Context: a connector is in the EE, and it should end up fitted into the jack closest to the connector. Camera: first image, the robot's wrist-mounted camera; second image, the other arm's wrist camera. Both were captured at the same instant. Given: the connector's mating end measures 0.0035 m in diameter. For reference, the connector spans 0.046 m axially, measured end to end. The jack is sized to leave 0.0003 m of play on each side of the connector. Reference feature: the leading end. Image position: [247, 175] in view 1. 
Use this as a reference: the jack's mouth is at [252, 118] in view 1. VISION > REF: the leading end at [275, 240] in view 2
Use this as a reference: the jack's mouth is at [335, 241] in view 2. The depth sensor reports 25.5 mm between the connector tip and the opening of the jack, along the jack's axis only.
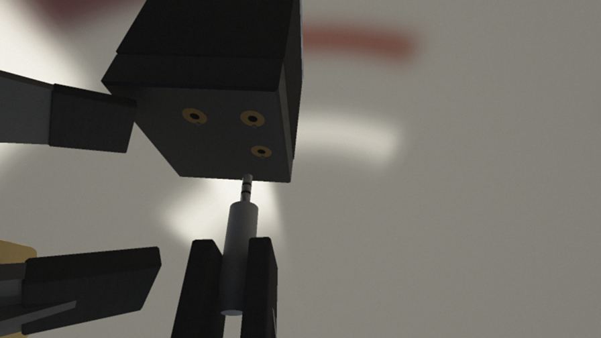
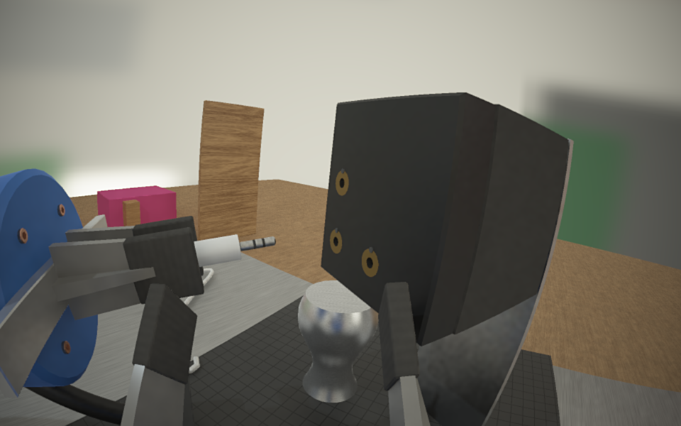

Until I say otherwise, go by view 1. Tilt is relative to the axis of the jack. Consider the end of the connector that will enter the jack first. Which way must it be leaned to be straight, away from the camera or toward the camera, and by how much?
Toward the camera, 11°

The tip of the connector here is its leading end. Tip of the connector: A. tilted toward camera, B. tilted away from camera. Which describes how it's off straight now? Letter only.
B

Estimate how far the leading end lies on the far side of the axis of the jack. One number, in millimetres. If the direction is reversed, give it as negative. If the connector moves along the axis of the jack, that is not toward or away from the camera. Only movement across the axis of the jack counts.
+0.6
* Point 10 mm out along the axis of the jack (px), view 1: [248, 138]
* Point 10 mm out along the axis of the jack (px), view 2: [314, 243]
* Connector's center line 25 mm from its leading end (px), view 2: [210, 252]
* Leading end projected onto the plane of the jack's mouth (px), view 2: [333, 237]
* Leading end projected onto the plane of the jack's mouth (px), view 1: [258, 121]
